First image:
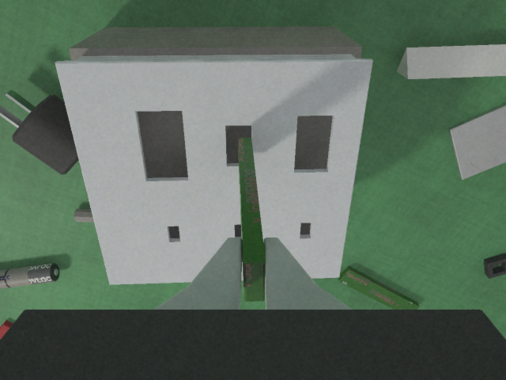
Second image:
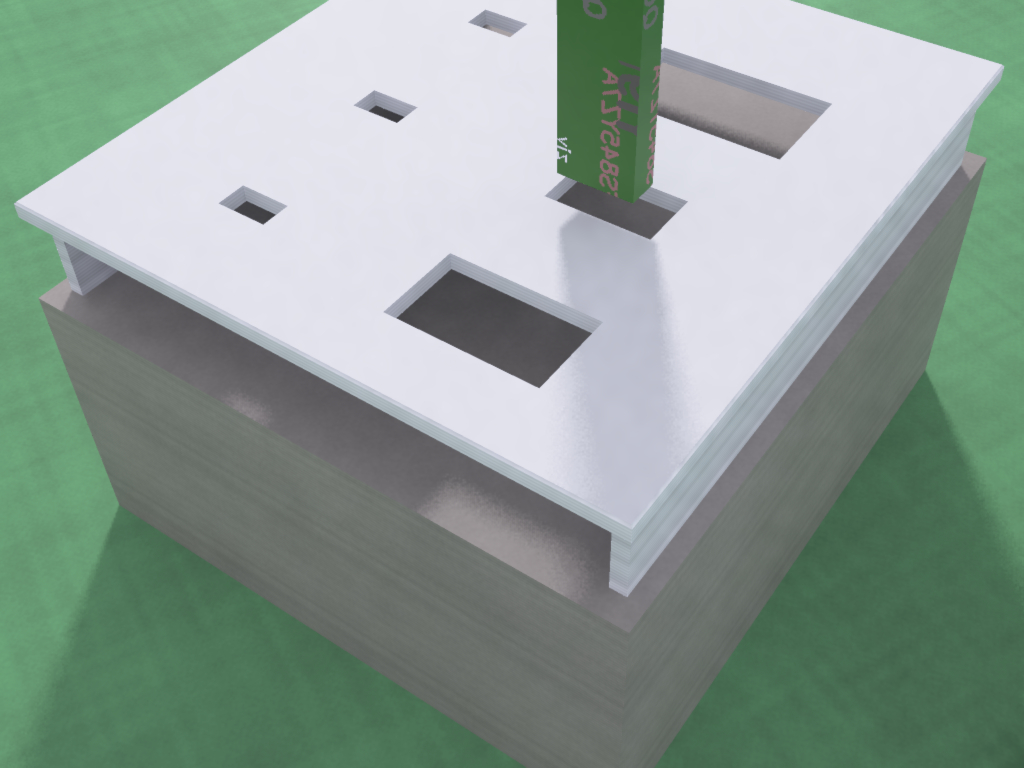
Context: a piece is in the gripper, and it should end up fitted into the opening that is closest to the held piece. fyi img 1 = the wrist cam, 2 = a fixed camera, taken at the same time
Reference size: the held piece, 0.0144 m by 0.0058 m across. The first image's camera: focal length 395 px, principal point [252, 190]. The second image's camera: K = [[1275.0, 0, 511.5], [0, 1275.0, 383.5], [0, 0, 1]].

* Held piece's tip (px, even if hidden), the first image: [244, 152]
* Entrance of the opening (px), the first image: [238, 146]
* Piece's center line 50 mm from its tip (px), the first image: [249, 215]
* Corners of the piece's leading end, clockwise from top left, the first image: [239, 138], [250, 138], [250, 165], [240, 165]
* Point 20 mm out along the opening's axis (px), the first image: [239, 166]
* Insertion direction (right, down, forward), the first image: [-0.05, -0.51, 0.86]
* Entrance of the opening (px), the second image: [615, 198]
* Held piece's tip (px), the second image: [604, 181]
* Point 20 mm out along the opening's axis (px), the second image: [620, 93]
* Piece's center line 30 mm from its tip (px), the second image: [609, 12]
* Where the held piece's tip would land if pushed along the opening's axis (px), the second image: [603, 205]
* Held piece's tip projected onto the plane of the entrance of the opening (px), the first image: [244, 147]
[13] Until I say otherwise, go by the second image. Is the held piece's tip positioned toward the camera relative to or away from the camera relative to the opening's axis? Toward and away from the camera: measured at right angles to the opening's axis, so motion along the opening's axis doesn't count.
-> Toward
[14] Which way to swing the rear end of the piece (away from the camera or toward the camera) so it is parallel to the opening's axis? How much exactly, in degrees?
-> Away, 0.1 degrees
